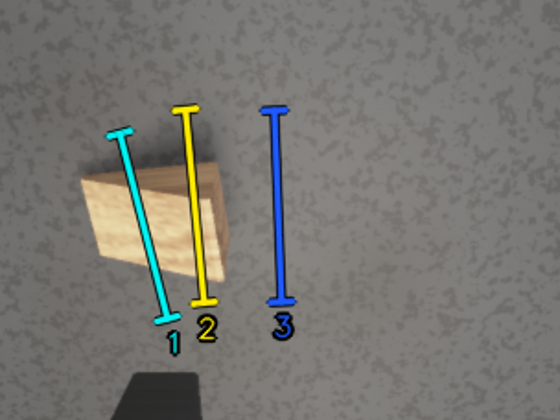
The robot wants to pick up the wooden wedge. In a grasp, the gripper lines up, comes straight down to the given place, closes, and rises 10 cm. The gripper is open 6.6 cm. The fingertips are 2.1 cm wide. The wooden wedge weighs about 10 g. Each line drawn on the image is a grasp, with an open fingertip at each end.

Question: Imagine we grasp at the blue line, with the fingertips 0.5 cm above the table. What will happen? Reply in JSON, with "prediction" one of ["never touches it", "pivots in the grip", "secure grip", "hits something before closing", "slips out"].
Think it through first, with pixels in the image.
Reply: Open fingertips: (274, 110) and (281, 301)
Way in: clear.
Between the pads: nothing. They close 0.5 cm to the side of it.
Answer: {"prediction": "never touches it"}
